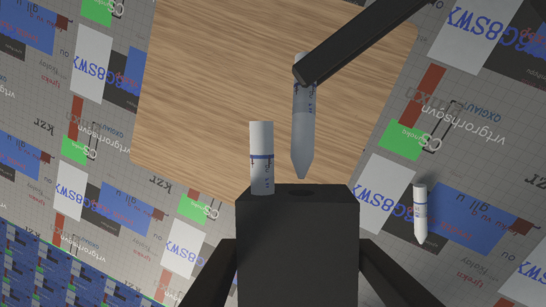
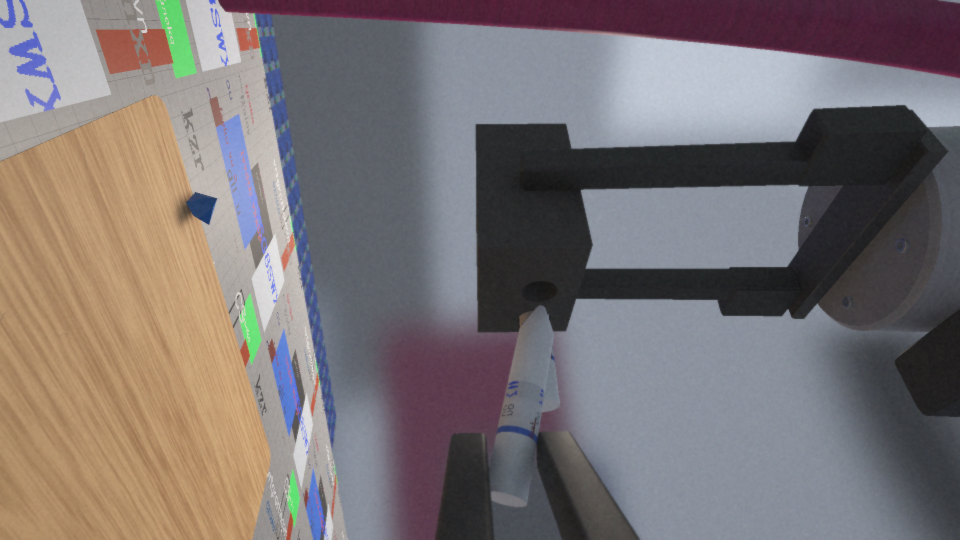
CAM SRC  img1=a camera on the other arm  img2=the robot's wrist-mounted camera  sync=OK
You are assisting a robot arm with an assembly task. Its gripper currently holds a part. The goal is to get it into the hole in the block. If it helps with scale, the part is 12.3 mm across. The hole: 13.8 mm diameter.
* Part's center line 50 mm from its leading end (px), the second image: [516, 440]
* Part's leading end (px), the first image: [301, 178]
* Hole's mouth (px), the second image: [539, 291]
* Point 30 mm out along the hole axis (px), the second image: [547, 364]
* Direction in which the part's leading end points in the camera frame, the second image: [0.23, -0.75, 0.62]
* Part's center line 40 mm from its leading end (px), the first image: [304, 103]

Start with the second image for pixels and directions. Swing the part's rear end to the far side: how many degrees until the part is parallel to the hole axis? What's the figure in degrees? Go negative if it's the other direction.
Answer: 5

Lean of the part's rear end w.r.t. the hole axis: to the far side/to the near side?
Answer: Near side
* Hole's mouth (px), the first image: [301, 192]
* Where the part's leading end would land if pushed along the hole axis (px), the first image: [301, 192]
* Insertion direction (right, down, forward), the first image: [0.01, 1.00, 0.10]
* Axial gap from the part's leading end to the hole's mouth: 7.2 mm
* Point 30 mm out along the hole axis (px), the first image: [301, 134]
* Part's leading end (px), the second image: [541, 308]
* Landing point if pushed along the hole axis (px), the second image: [539, 292]

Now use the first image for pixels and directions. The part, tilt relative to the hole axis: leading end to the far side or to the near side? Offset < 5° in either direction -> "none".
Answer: Near side
